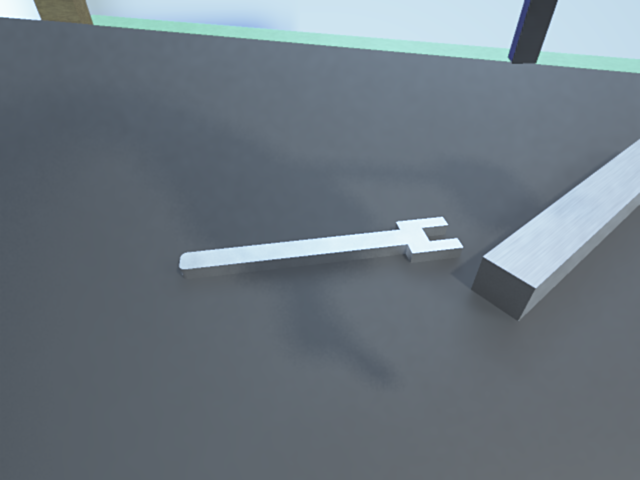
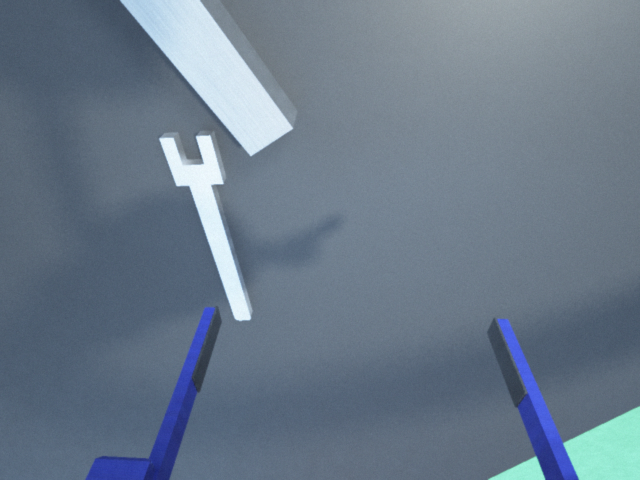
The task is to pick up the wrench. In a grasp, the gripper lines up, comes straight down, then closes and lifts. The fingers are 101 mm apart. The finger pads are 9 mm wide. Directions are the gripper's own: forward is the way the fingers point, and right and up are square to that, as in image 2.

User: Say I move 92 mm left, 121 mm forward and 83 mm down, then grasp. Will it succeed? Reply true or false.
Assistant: true

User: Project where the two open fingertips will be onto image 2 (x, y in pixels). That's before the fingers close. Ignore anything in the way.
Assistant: [159, 257] and [288, 262]
